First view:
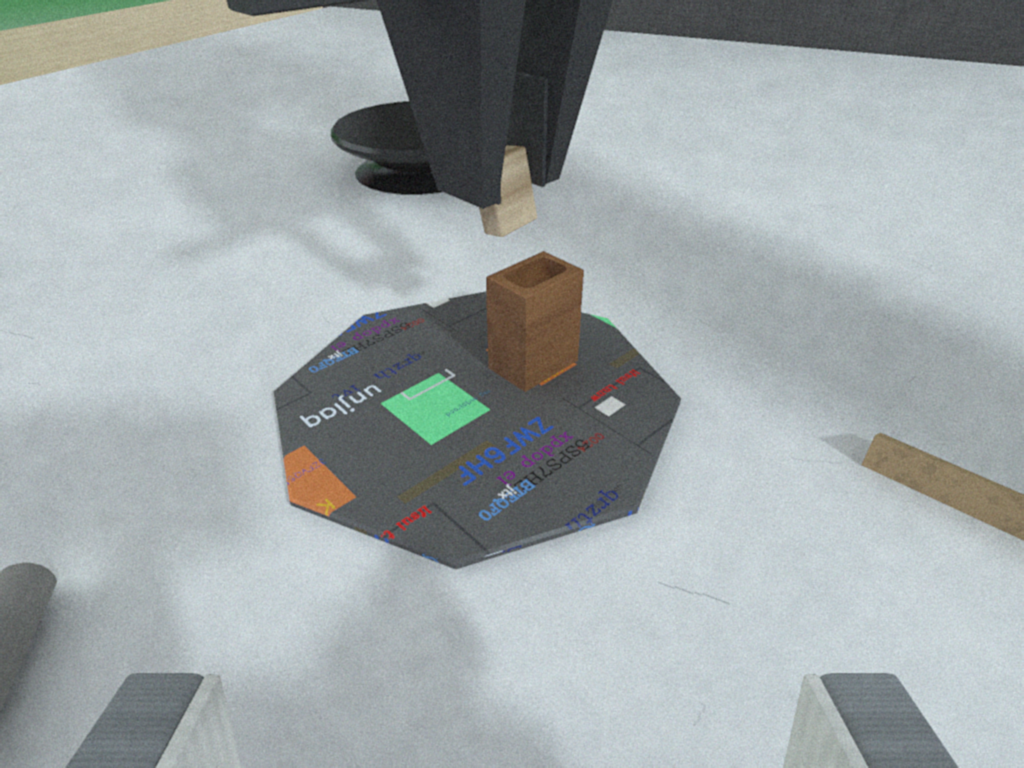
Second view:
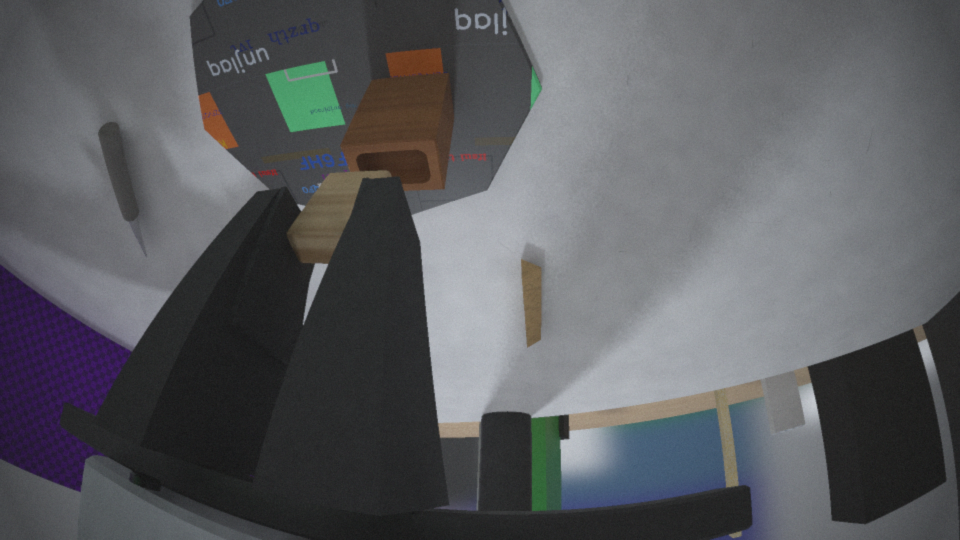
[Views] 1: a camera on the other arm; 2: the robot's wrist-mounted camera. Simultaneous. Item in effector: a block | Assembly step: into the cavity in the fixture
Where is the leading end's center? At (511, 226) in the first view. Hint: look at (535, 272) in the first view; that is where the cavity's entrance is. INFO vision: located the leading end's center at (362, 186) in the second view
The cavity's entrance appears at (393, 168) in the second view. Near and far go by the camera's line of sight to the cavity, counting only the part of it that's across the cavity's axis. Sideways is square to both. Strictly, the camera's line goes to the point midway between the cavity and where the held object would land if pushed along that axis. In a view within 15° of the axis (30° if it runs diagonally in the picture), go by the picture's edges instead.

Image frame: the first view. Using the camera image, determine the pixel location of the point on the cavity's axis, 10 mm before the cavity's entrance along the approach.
(536, 240)
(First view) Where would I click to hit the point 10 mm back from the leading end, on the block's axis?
(504, 191)
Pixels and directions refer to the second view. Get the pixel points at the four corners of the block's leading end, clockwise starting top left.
(327, 172), (390, 169), (397, 200), (337, 201)
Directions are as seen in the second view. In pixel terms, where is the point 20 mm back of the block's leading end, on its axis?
(324, 249)
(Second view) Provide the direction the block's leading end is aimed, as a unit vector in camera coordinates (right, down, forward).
[0.12, -0.71, 0.69]
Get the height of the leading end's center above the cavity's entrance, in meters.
0.0130 m
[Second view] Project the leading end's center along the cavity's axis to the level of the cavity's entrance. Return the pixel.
(375, 148)
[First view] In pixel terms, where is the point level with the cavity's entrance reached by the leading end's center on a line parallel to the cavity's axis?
(511, 267)
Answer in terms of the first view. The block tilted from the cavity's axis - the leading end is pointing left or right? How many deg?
Right, 10.9°
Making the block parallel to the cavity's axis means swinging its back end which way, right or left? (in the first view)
Right
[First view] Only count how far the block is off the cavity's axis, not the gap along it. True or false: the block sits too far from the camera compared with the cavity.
True
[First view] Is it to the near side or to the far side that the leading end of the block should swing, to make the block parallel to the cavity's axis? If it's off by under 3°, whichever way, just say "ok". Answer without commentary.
Far side
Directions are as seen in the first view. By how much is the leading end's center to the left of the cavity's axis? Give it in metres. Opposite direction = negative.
0.0069
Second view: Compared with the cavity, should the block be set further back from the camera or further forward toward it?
Further back
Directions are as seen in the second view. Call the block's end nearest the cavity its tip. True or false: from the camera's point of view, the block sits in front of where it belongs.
True
